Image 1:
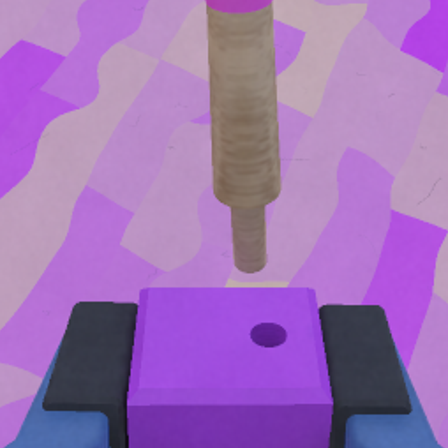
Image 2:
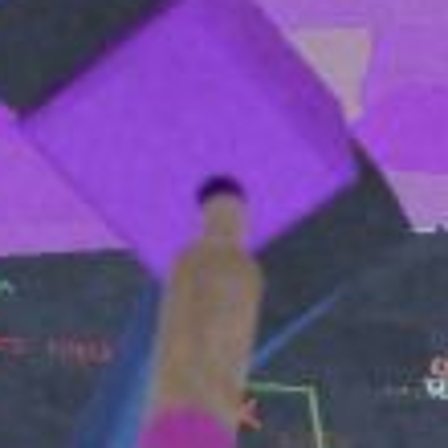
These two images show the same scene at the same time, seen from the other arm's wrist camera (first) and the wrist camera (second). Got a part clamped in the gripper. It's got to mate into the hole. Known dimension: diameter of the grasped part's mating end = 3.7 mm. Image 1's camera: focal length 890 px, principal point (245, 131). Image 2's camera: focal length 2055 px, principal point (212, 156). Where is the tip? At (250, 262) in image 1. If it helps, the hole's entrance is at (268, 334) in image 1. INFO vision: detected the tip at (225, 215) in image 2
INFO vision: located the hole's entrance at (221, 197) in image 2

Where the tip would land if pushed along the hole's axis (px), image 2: (221, 166)
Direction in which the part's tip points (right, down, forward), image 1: [0.03, 0.83, 0.56]
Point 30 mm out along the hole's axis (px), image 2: (234, 395)

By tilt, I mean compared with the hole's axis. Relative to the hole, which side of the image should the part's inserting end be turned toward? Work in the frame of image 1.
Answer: Left

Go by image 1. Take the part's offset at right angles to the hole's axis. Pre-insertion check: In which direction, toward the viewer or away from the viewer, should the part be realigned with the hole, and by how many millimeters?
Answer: Toward the viewer, 1.7 mm
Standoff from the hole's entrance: 8.6 mm
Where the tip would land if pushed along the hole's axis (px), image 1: (248, 323)
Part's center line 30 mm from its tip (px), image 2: (189, 433)
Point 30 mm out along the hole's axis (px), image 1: (279, 93)

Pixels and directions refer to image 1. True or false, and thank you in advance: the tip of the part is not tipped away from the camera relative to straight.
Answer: False

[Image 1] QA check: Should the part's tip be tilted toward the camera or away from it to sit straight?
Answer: The tip should be tilted 6° toward the camera.
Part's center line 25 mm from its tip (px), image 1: (241, 62)

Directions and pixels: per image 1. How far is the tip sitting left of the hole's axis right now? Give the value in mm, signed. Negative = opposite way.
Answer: 2.3

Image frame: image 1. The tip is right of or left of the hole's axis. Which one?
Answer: Left
